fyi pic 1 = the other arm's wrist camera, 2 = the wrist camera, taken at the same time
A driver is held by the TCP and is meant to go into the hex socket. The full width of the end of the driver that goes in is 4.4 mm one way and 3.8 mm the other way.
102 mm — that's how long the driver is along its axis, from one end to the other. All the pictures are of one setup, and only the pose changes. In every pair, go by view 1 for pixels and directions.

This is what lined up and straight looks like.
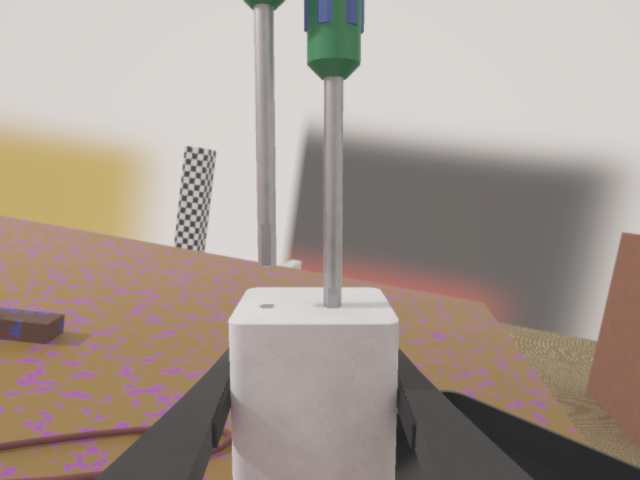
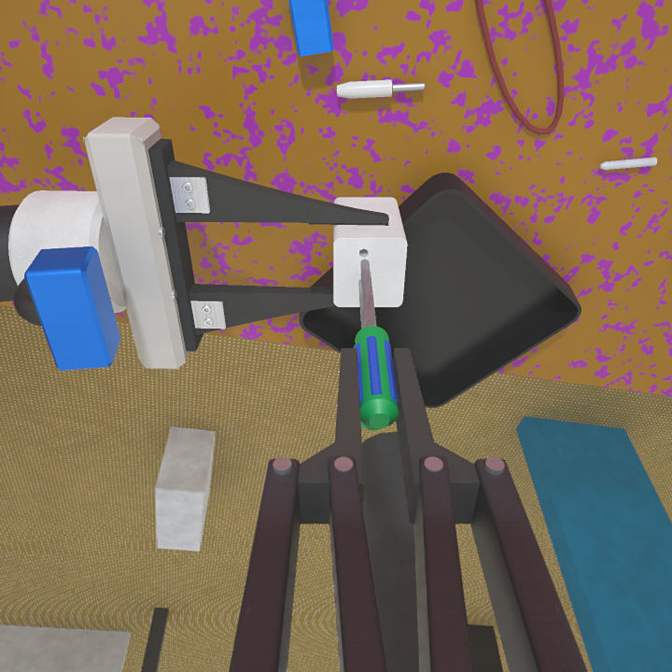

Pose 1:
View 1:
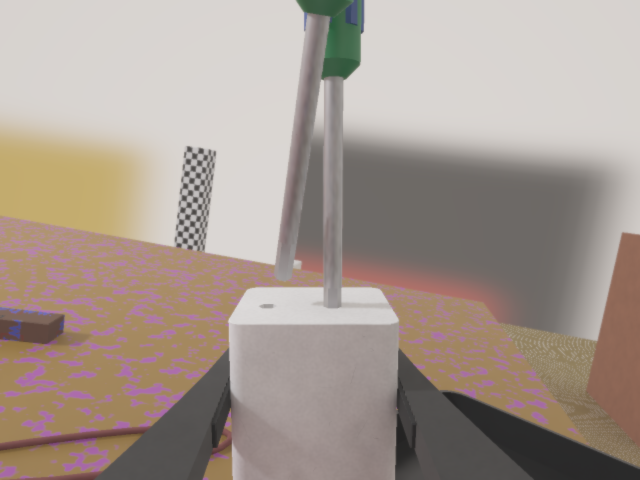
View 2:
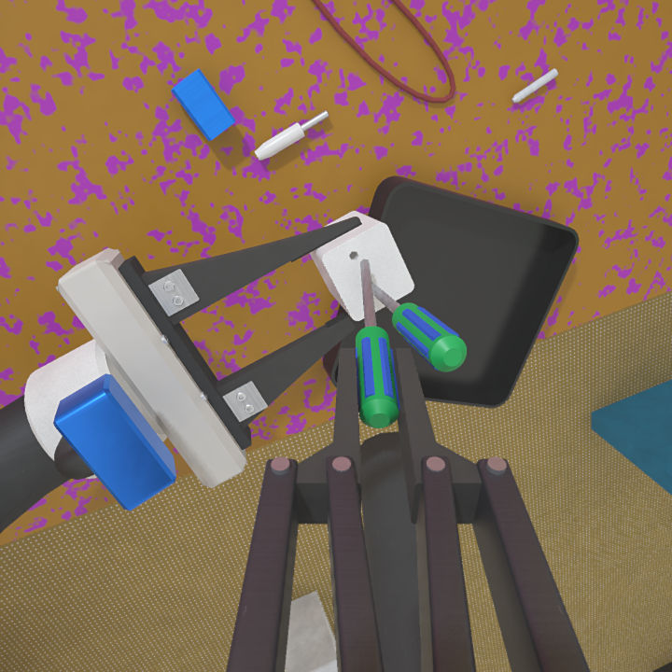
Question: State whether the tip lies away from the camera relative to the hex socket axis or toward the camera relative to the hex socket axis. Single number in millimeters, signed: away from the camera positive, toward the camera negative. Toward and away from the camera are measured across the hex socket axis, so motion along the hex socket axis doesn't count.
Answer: 2
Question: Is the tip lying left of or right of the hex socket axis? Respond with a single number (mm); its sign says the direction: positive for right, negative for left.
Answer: 4
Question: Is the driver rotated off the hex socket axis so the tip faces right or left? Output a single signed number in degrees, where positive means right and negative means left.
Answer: -7.0
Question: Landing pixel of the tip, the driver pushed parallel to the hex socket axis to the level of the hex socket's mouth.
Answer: (282, 303)

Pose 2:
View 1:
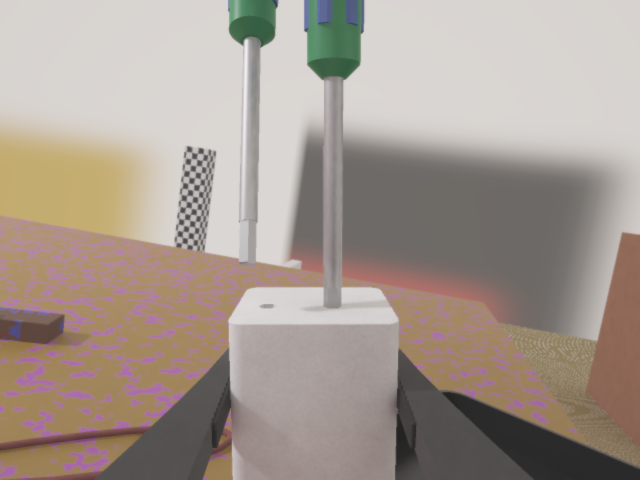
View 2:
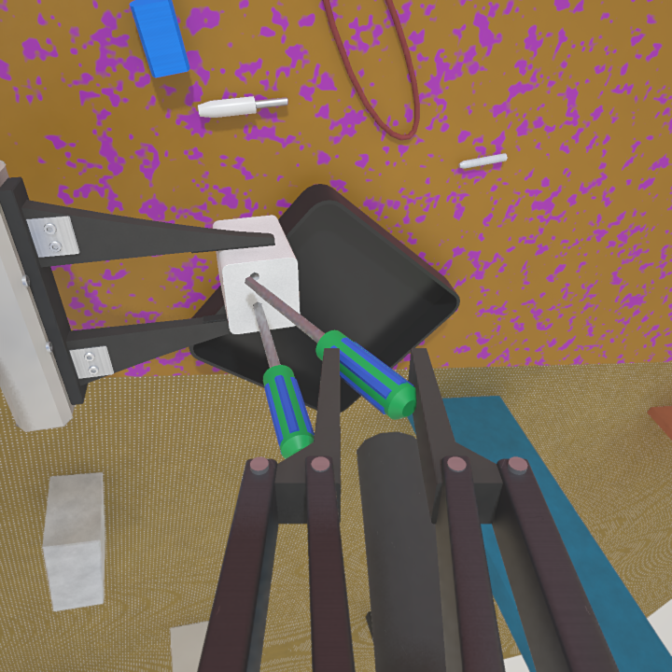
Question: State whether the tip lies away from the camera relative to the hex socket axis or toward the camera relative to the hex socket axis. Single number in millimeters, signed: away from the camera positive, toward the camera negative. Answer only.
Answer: -3
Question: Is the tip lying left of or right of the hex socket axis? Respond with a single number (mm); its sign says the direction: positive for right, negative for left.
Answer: -5
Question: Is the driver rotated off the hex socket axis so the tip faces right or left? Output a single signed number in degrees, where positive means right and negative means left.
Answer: -1.9
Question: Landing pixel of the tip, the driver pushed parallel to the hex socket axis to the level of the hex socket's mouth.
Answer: (248, 310)
